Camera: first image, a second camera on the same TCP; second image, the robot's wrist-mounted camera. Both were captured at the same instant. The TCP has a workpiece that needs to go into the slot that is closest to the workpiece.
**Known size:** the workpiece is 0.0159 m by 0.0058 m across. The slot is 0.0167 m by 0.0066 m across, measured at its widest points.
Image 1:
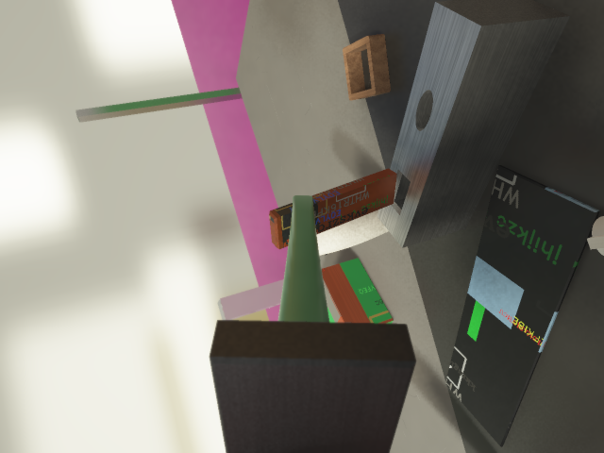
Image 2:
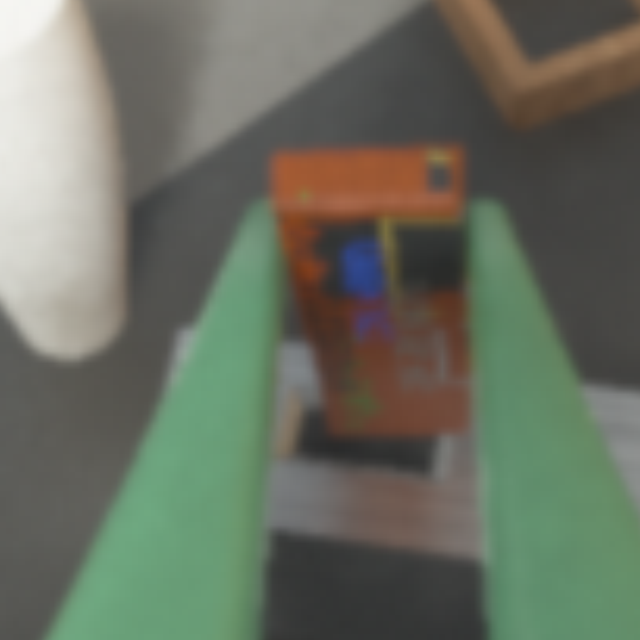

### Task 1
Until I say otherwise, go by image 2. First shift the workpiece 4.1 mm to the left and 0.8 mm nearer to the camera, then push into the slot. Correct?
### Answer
Not yet. Tilt the workpiece's back end 2.5° to the right and 6.7° further from the camera, pivoting on its tip. Roll it 9.6° clockwise, as seen from its back end. Then make that move, and push it straight in.
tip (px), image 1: (392, 185)
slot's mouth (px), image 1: (399, 192)
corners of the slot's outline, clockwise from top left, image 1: (399, 174), (407, 182), (398, 210), (391, 201)
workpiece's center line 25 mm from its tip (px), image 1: (347, 202)
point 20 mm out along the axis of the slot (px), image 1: (361, 202)
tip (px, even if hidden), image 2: (401, 413)
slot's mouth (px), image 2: (366, 434)
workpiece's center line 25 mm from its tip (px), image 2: (389, 333)
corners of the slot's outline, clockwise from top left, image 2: (301, 399), (441, 419), (433, 470), (290, 449)
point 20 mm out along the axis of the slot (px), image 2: (361, 354)
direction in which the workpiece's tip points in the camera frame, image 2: [0.08, 0.39, 0.92]
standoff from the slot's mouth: 3.5 mm
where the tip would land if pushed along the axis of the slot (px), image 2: (401, 426)
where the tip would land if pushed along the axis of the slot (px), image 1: (399, 184)

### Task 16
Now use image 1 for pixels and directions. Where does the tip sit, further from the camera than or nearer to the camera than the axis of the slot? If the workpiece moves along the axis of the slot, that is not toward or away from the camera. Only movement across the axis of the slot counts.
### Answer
nearer
